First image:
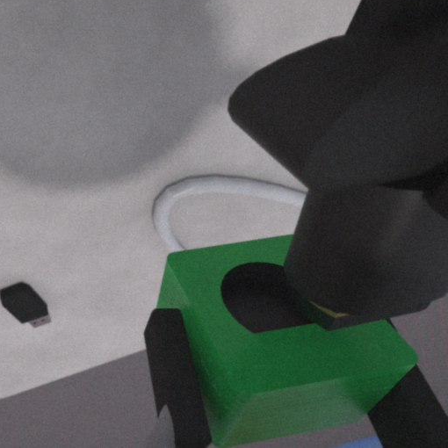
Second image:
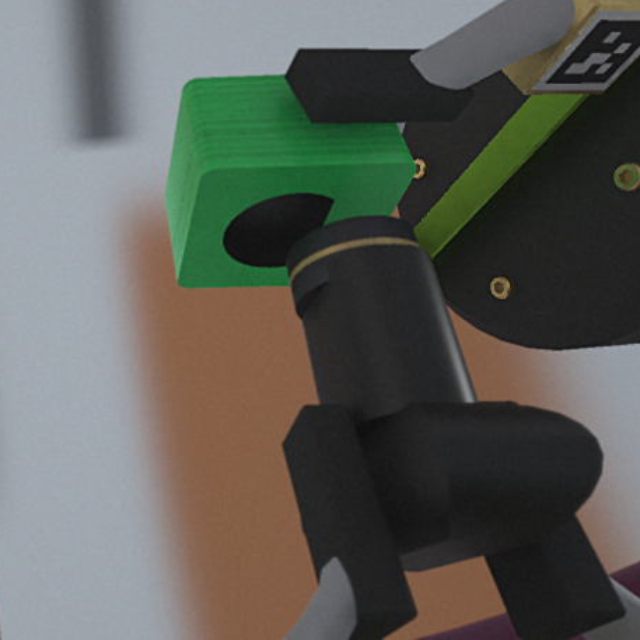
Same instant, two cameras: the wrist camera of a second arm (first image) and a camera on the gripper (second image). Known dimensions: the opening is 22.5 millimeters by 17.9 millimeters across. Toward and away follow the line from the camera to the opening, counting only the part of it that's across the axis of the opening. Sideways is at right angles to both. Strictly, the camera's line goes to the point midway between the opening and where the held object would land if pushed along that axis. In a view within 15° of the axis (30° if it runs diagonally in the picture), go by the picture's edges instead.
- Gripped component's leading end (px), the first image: (350, 296)
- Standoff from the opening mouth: 9.2 mm
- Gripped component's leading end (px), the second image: (351, 248)
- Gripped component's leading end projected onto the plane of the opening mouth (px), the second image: (337, 208)
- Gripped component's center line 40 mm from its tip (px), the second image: (414, 488)
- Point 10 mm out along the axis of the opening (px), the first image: (292, 268)
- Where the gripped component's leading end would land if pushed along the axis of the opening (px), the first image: (330, 325)
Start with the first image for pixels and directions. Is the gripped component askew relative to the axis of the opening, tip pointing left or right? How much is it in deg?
Right, 4.1°
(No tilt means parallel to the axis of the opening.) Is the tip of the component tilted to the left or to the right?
The tip is tilted to the right.
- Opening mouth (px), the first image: (276, 300)
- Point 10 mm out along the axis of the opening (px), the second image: (296, 276)
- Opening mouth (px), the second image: (284, 233)
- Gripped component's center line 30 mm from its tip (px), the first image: (418, 162)
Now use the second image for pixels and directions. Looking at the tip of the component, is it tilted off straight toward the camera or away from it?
Toward
